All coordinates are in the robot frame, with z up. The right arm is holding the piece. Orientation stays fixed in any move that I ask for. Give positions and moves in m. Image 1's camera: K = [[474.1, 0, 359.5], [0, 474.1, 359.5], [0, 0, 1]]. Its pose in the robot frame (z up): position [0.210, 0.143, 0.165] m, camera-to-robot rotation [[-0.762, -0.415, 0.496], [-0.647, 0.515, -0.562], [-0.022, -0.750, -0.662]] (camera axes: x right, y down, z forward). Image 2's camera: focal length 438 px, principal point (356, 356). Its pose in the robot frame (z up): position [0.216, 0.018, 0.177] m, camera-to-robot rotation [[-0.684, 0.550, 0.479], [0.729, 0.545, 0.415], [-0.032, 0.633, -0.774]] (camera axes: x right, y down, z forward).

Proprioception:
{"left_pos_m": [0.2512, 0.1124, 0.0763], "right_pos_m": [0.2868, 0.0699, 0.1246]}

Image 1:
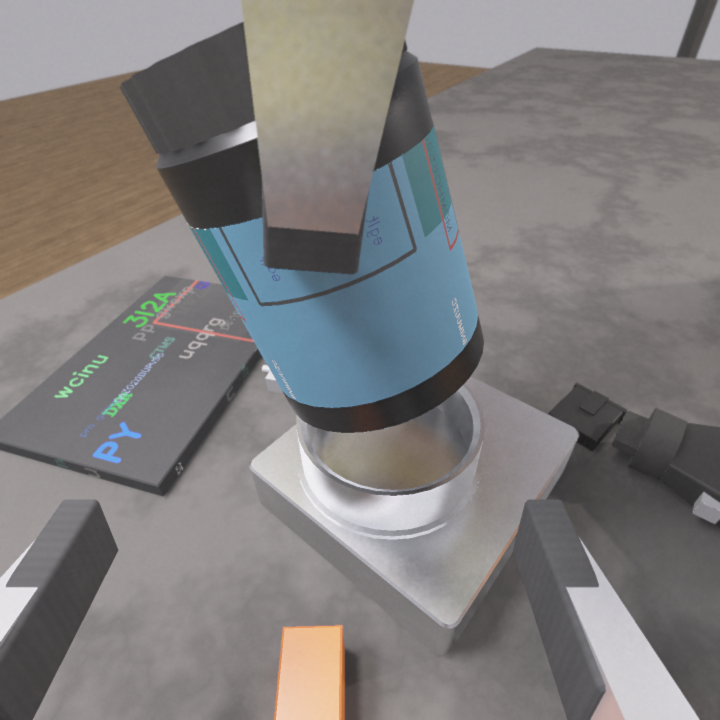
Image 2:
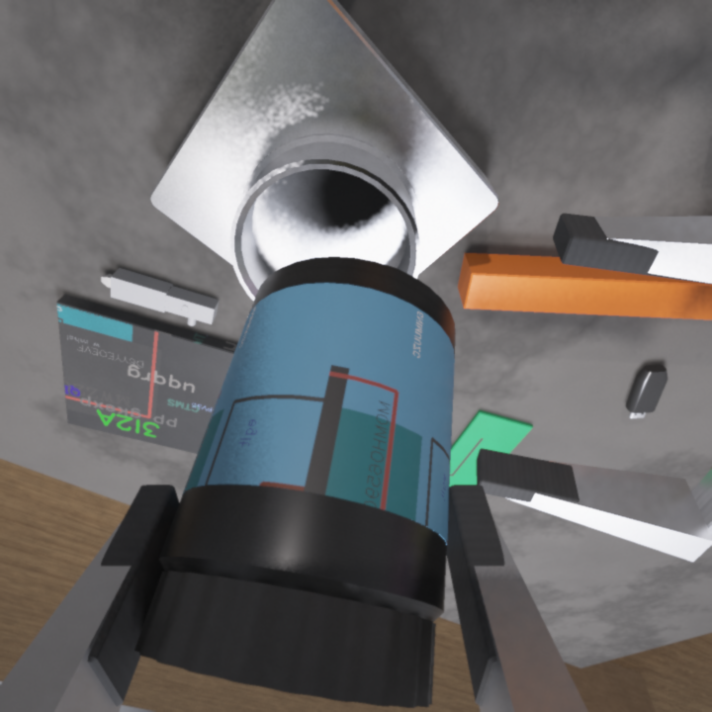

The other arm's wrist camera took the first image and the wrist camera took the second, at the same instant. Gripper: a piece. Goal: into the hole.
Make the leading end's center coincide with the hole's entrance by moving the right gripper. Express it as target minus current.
[0.0050, -0.0102, -0.0331]
